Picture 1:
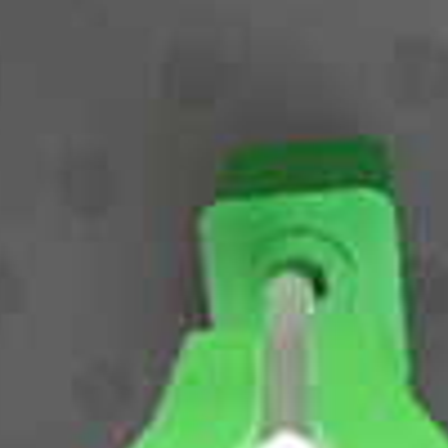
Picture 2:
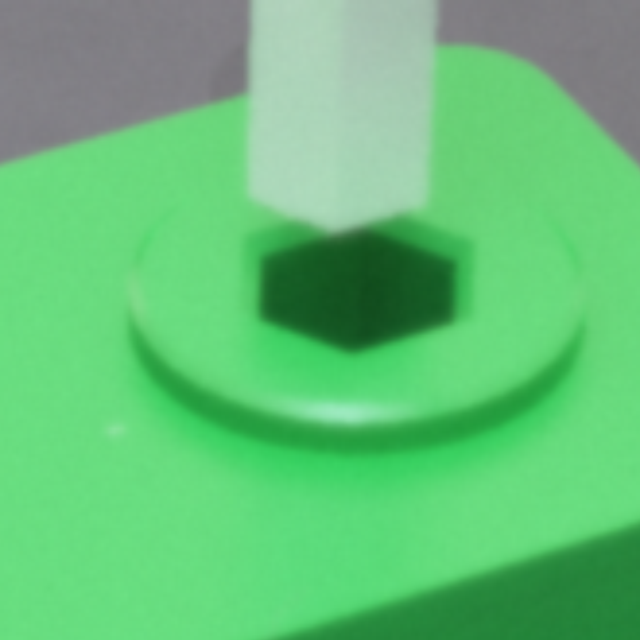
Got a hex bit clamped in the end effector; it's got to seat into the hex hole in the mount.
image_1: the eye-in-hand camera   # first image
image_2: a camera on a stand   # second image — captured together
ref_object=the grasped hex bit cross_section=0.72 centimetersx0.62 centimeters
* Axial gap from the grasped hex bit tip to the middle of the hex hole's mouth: 0.31 cm
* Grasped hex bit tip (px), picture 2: (338, 179)
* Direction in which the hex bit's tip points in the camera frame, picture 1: [-0.04, -0.24, 0.97]
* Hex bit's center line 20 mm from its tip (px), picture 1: (288, 345)
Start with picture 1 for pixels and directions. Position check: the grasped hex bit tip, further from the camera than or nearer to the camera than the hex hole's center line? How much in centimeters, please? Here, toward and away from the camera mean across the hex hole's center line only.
0.03 cm further
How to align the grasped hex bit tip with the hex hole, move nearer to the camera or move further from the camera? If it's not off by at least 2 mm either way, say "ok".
ok
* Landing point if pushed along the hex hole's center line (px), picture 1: (290, 285)
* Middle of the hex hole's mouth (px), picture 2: (356, 276)
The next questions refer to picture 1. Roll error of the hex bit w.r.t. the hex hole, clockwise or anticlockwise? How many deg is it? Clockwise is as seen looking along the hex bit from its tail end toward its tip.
0 deg
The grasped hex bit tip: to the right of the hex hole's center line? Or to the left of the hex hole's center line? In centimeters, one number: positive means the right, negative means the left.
-0.15
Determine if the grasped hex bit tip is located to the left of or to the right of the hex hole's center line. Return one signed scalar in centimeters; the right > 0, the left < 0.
-0.15
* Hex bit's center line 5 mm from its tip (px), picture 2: (342, 62)
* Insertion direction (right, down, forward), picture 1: [0.00, -0.24, 0.97]
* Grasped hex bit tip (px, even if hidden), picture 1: (289, 292)
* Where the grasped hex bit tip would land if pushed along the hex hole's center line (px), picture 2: (337, 253)
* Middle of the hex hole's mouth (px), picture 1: (300, 284)
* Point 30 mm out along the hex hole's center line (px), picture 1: (292, 365)
